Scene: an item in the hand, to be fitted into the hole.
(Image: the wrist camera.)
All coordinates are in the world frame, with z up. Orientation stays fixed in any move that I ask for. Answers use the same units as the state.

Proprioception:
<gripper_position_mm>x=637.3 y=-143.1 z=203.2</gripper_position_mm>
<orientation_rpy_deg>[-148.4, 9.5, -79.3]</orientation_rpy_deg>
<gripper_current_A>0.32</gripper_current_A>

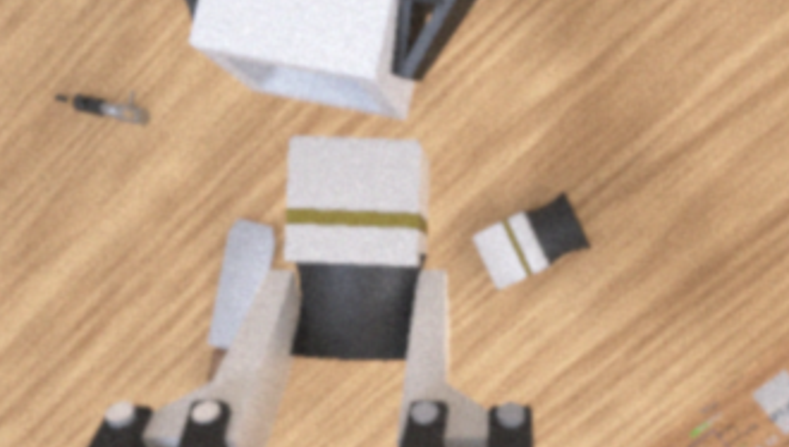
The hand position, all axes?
x=637.3 y=-143.1 z=203.2

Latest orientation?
[-148.4, 9.5, -79.3]
